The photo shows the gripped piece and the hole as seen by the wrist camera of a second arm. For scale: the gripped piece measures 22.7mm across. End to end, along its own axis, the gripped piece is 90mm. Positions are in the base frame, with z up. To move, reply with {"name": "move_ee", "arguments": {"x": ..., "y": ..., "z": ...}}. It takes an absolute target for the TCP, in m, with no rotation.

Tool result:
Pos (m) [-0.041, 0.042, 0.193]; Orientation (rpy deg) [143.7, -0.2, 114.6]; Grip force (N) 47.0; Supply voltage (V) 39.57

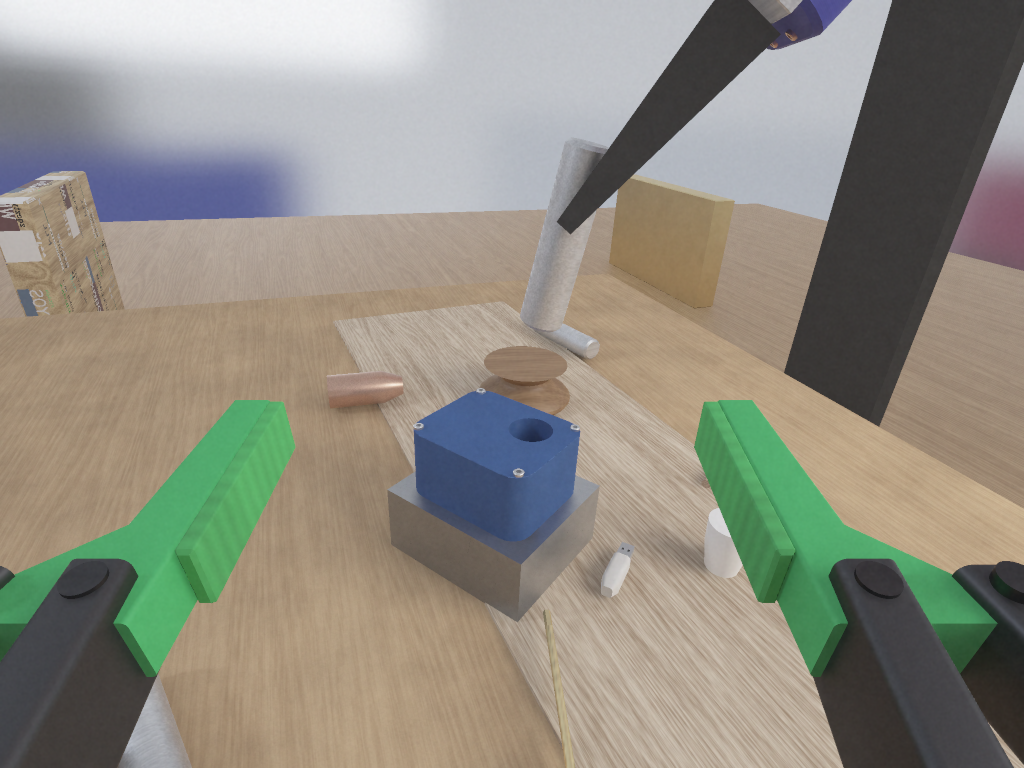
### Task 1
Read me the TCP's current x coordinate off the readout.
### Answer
-0.041 m

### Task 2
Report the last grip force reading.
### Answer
47.0 N
